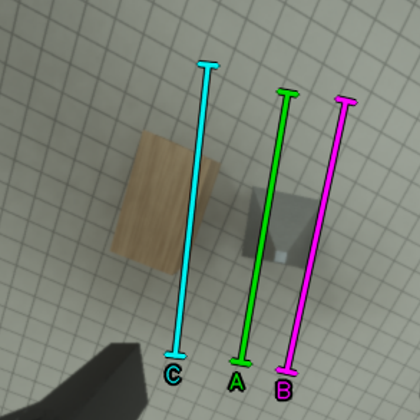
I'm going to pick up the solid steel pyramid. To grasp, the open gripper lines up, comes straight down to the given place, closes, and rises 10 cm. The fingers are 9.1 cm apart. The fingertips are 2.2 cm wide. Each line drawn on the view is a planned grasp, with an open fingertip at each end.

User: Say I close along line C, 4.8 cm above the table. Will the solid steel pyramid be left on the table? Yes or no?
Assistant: Yes
